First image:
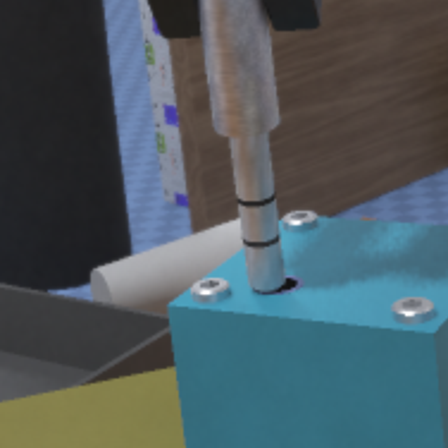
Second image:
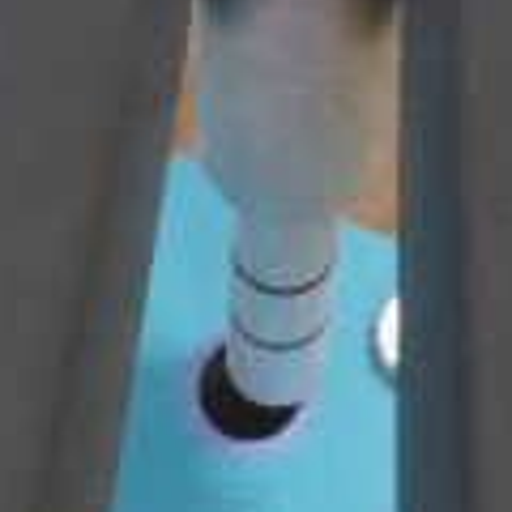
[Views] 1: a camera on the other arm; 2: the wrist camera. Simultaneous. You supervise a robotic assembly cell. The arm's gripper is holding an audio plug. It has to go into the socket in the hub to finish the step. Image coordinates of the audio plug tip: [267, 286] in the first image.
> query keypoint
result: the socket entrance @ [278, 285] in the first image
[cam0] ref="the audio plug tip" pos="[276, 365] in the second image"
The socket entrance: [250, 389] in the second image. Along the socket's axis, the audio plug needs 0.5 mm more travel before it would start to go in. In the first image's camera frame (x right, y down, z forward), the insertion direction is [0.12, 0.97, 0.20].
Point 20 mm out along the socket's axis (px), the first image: [265, 172]
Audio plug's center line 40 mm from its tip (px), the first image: [239, 66]
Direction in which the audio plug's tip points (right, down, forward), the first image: [0.14, 0.93, 0.33]
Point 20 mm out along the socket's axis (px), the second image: [258, 290]
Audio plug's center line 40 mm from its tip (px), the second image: [297, 44]
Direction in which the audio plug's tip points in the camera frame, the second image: [-0.07, 0.65, 0.76]
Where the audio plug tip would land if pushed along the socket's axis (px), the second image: [275, 367]
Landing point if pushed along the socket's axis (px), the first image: [267, 288]
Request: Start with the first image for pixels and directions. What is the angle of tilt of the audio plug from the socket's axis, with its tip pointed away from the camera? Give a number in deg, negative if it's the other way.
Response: 7.8
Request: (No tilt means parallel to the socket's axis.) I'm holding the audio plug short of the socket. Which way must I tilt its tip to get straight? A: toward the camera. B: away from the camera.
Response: A
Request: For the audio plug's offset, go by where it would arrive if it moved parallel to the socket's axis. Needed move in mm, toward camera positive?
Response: -1 mm
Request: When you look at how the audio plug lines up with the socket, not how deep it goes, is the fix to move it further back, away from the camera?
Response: Yes
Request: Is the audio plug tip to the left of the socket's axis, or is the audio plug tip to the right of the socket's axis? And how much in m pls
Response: Left, 0.002 m
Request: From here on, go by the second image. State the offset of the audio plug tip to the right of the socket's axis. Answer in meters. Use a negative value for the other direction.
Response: 0.001
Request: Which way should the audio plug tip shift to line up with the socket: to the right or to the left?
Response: Left
